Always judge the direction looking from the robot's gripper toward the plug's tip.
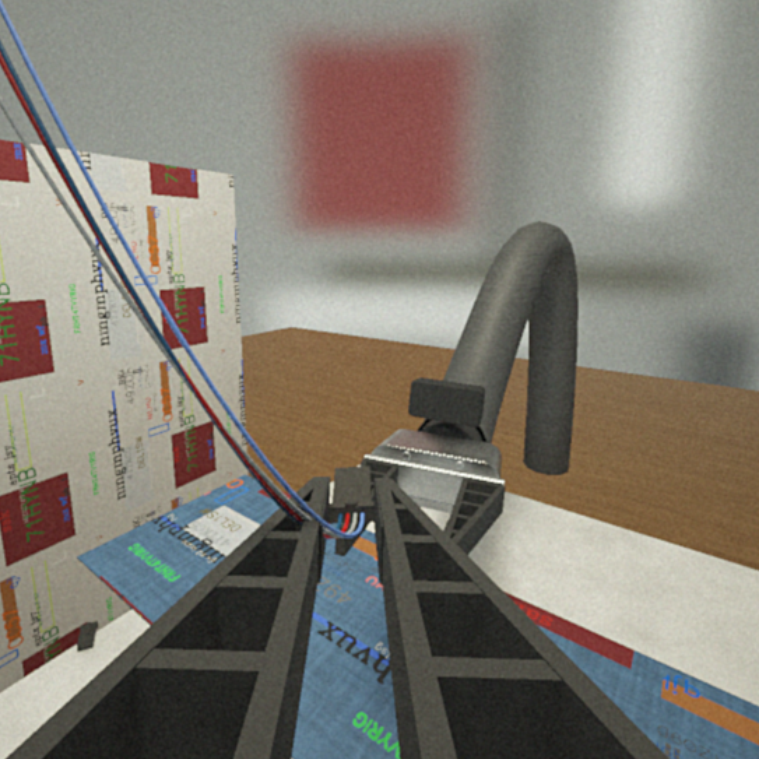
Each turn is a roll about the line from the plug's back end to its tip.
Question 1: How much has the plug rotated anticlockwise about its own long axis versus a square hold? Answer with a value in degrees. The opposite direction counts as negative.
+5

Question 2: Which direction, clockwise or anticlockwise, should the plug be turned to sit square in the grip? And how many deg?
5° clockwise
